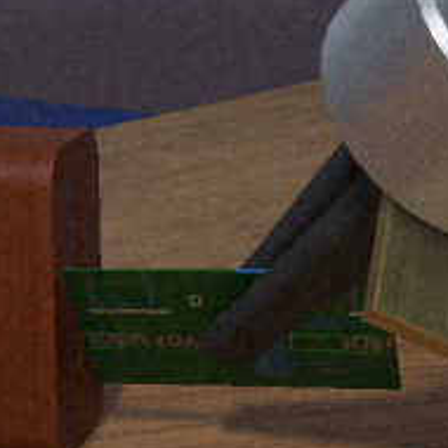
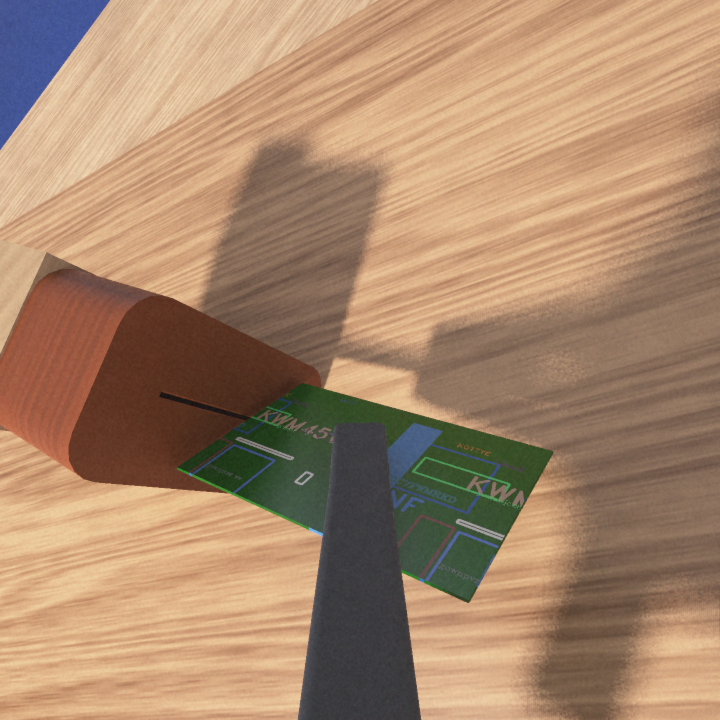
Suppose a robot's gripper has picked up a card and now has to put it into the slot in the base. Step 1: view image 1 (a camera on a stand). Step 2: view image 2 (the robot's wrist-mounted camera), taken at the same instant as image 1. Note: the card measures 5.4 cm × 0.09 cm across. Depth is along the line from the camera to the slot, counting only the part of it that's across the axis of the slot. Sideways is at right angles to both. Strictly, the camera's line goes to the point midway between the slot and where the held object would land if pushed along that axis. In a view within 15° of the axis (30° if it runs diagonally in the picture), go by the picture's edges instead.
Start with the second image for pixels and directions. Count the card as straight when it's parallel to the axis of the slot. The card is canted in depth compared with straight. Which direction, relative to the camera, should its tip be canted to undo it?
Toward the camera

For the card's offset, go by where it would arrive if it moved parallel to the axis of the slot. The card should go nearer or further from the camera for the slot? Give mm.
Nearer, 7.5 mm.

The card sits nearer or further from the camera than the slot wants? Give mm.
Further, 7.5 mm.

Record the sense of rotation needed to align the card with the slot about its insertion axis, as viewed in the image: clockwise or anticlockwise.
clockwise

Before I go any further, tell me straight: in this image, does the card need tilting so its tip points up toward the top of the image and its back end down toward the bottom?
Yes

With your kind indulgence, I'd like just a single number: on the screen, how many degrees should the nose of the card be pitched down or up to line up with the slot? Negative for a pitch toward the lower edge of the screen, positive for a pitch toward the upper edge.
+3°

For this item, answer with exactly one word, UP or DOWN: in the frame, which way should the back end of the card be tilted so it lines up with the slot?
DOWN
